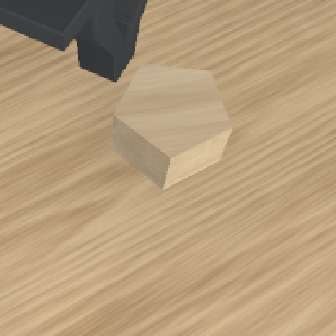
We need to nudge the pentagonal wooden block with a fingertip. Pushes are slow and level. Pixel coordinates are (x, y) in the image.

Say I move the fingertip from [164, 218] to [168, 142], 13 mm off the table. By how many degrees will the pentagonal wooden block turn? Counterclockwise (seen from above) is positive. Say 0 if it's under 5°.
0
